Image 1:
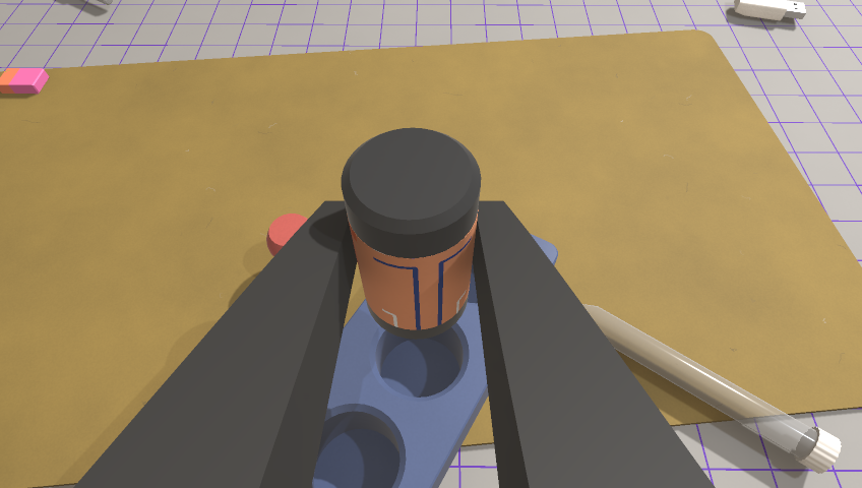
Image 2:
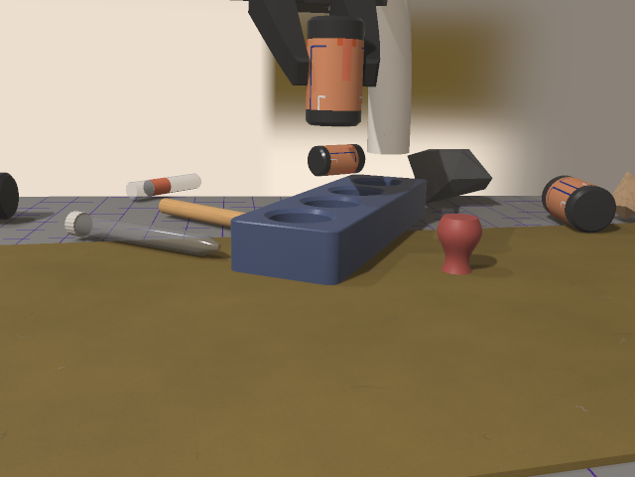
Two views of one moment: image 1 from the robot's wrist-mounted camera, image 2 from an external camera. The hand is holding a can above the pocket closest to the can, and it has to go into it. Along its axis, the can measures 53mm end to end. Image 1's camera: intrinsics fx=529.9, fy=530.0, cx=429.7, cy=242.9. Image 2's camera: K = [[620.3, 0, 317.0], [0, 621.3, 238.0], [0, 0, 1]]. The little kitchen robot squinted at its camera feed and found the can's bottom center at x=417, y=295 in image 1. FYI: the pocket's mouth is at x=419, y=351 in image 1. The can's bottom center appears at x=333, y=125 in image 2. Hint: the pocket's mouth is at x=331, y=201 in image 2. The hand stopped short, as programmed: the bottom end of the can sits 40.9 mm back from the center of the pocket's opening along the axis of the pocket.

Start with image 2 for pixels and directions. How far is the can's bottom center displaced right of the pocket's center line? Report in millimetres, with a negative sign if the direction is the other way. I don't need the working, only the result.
-0.2
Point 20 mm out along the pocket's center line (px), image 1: x=417, y=327
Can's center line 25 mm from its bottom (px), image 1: x=414, y=246
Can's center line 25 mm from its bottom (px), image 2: x=334, y=75
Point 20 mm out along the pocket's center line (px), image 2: x=332, y=164
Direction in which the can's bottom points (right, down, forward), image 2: [-0.02, 0.97, 0.24]
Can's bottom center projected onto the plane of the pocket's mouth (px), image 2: x=330, y=201
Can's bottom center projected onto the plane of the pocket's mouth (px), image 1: x=420, y=351
